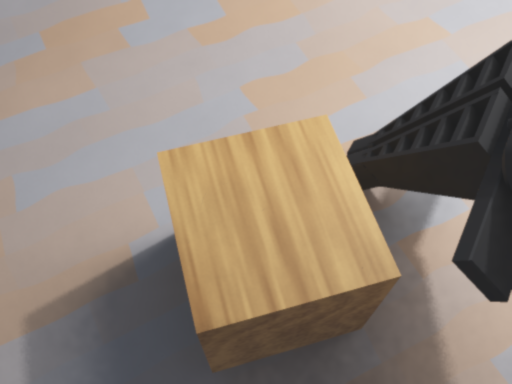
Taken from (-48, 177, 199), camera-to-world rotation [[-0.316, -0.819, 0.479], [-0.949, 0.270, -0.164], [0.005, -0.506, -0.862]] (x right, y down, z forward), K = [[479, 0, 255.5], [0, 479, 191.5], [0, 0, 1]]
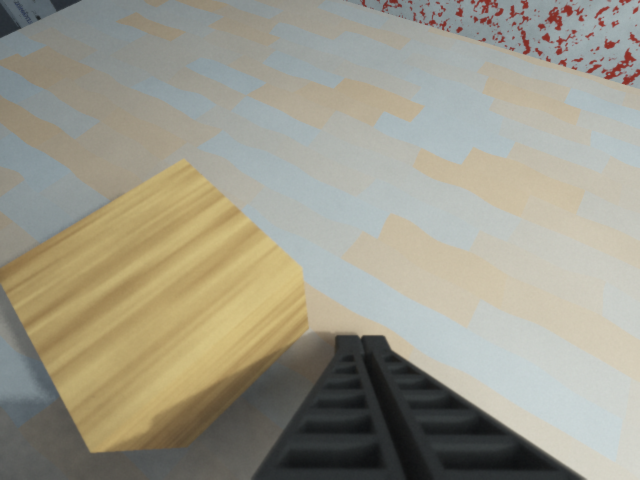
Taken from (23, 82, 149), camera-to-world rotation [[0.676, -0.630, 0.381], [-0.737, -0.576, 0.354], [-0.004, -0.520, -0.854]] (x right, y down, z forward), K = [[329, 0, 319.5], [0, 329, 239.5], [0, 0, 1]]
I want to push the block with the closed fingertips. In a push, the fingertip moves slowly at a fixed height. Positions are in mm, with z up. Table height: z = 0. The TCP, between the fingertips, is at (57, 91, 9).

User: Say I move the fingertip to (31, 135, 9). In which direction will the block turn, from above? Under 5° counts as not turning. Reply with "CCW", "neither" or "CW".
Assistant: CCW

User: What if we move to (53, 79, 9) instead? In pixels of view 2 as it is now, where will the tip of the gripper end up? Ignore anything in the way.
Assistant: (378, 382)
